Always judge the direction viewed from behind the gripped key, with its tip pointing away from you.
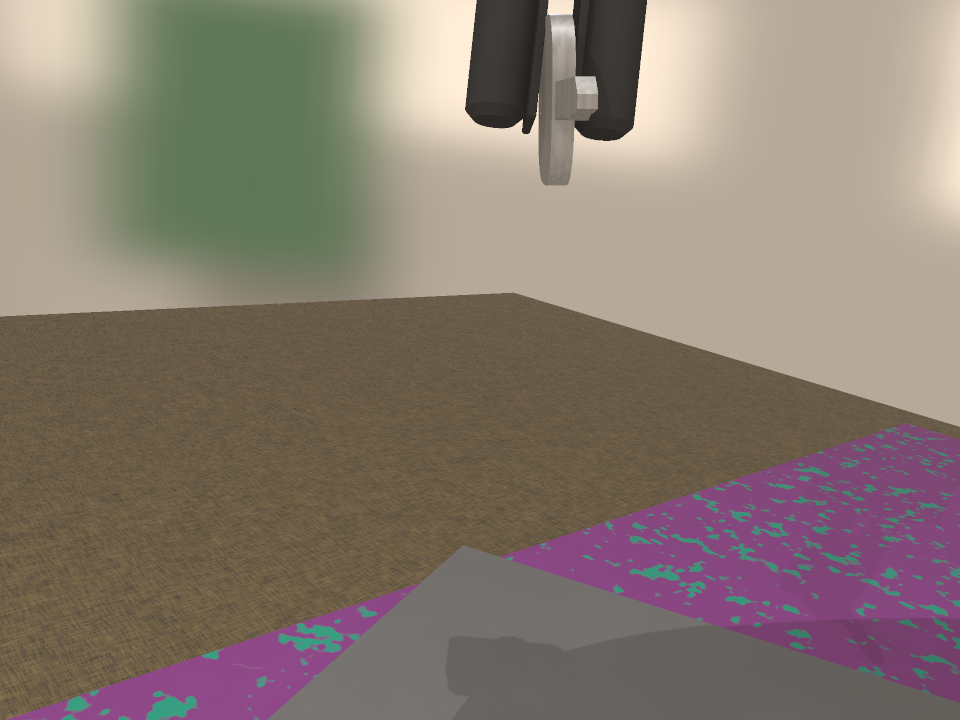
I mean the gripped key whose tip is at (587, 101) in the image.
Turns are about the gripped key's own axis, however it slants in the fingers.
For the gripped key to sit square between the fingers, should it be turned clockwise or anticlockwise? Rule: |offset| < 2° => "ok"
Anticlockwise
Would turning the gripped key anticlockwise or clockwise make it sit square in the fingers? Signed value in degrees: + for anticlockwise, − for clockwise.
7
